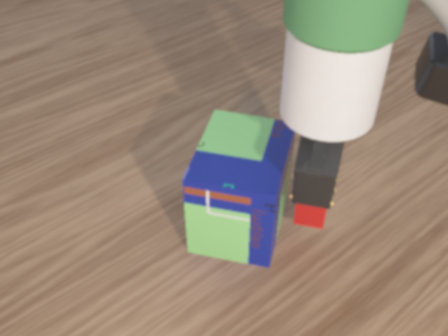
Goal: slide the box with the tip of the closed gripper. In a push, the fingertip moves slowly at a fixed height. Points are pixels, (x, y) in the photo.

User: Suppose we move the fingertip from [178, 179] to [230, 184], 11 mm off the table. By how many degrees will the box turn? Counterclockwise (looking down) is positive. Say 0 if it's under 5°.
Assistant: -12
